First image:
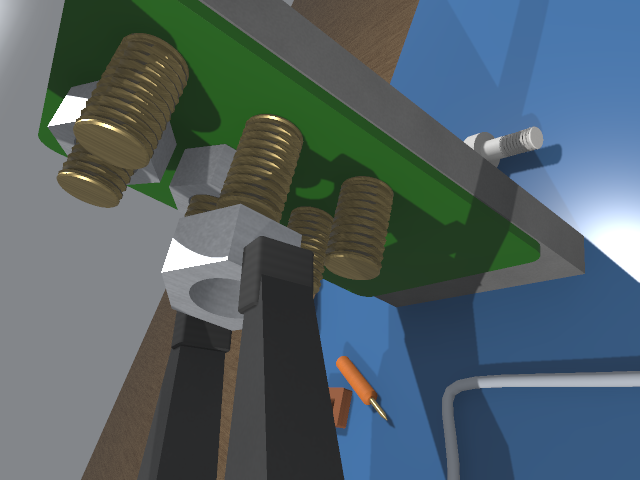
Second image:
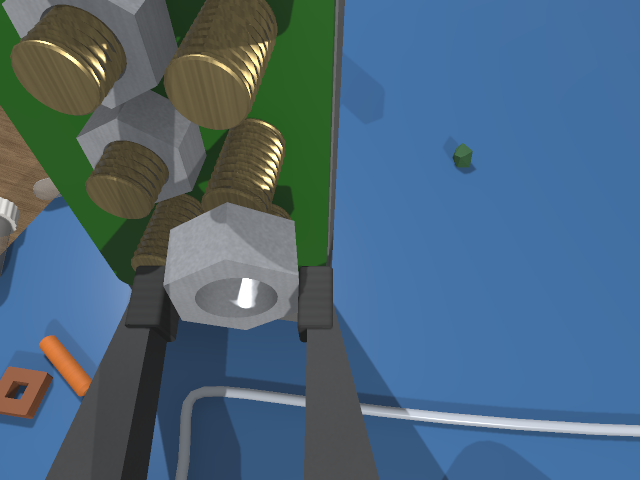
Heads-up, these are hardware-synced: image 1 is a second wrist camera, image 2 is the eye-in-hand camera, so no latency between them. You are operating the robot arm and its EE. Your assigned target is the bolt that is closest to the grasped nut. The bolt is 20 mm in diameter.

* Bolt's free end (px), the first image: (247, 216)
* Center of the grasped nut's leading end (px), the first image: (241, 246)
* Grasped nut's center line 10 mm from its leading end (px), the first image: (235, 276)
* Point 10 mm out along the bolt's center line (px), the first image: (237, 246)
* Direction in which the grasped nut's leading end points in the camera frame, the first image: [0.07, -0.80, 0.60]
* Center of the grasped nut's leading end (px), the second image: (237, 244)
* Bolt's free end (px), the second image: (233, 213)
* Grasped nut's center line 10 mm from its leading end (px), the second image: (237, 275)
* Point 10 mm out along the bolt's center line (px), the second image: (224, 240)
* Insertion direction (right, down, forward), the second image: [0.14, -0.80, 0.58]
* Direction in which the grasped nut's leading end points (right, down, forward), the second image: [-0.09, -0.81, 0.58]
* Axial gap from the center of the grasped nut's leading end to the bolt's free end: 11.0 mm
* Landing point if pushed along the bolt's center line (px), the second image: (247, 214)
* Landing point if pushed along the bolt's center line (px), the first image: (252, 212)
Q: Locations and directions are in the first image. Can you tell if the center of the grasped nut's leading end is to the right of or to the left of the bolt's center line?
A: Right
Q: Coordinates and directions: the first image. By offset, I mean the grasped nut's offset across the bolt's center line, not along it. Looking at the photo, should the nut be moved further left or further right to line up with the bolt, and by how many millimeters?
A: Further left, 1.1 mm
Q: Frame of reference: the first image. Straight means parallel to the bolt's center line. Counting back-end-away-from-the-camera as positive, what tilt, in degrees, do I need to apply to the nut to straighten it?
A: 13 degrees
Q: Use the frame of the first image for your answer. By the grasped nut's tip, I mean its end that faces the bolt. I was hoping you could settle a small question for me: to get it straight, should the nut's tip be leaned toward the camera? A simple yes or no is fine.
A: Yes
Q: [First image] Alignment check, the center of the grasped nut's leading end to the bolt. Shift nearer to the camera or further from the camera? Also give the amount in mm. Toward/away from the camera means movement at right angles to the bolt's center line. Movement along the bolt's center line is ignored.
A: 3.9 mm further
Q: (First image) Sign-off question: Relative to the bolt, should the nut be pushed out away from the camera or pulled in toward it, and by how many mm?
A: Out away from the camera, 3.9 mm
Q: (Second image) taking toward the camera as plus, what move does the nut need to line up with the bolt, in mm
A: -1.5 mm
